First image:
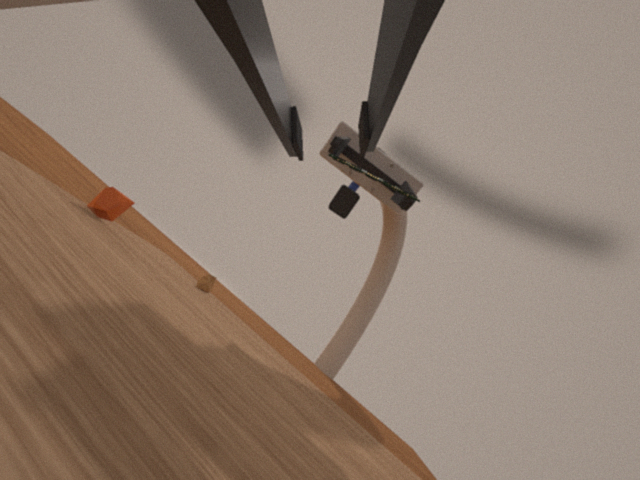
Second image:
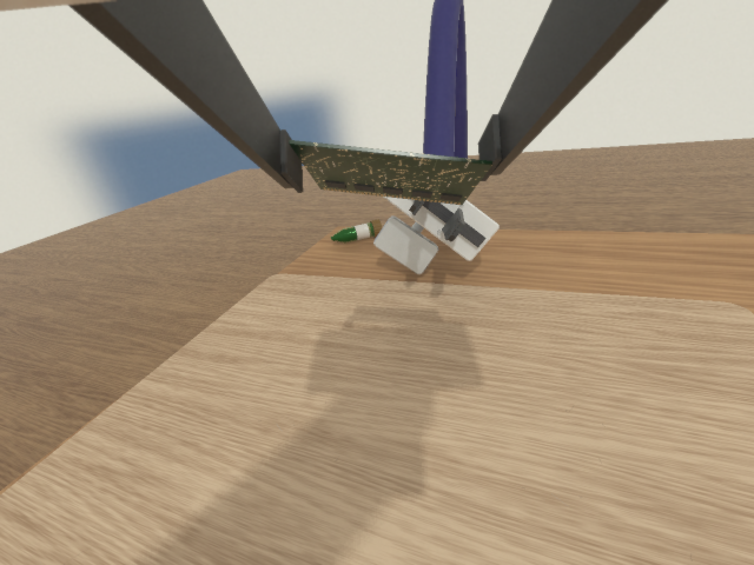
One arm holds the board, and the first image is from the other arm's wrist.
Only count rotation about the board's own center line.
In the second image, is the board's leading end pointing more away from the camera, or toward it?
away

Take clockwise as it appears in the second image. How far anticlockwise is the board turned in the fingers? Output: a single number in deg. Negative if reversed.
-10

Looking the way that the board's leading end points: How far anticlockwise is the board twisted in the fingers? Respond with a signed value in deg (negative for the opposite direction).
-10

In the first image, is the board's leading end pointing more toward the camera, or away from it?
toward

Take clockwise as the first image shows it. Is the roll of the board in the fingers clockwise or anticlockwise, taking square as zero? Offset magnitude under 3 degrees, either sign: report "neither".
anticlockwise
